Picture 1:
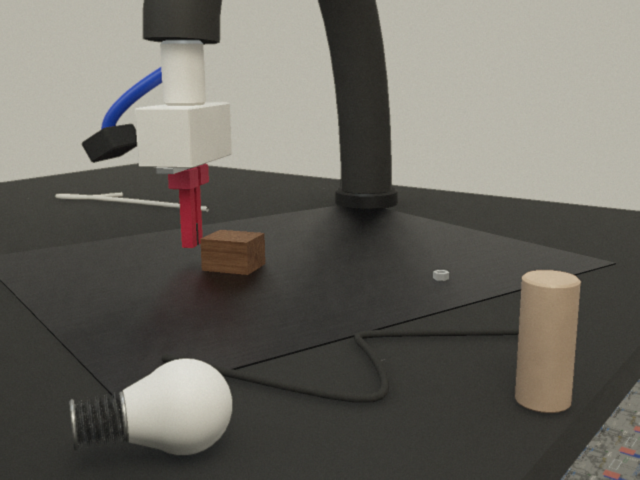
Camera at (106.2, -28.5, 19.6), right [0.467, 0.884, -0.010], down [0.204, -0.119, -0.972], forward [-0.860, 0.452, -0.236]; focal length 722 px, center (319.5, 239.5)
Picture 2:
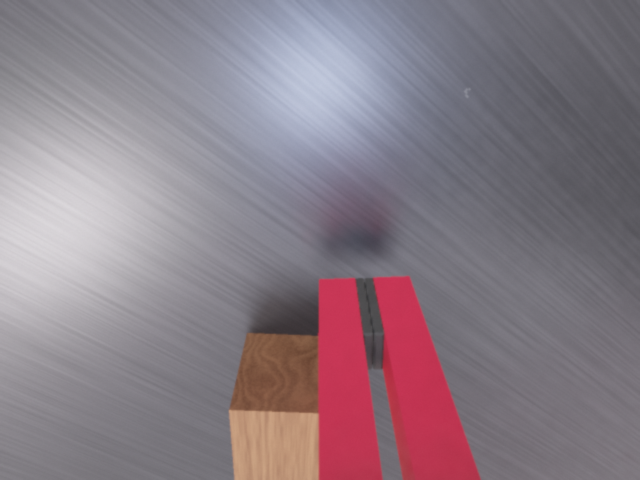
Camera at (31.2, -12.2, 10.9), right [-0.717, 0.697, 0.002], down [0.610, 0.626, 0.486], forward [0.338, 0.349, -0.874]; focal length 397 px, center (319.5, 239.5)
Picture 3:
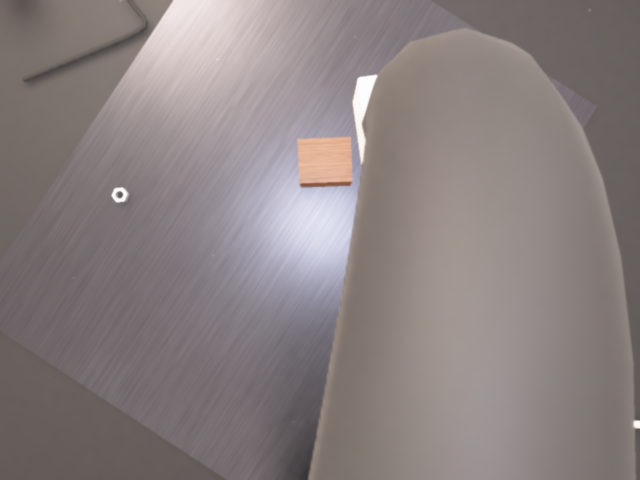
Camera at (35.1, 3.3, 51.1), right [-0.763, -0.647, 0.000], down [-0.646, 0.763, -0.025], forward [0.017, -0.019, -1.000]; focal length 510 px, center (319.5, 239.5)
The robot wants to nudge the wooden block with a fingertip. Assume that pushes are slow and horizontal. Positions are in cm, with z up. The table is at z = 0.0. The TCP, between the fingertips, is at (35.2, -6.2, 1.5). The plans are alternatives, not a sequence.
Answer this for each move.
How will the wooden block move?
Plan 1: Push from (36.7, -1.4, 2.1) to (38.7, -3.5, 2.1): It slides, and turns counterclockwise by about 20° (seen from above).
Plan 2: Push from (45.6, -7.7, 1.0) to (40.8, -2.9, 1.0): It slides, and turns counterclockwise by about 25° (seen from above).
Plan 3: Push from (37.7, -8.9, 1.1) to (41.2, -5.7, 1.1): It slides, and turns counterclockwise by about 20° (seen from above).
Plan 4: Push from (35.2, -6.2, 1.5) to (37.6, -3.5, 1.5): It slides, and turns clockwise by about 10° (seen from above).
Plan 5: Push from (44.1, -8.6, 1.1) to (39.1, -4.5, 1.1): It slides, and turns clockwise by about 40° (seen from above).
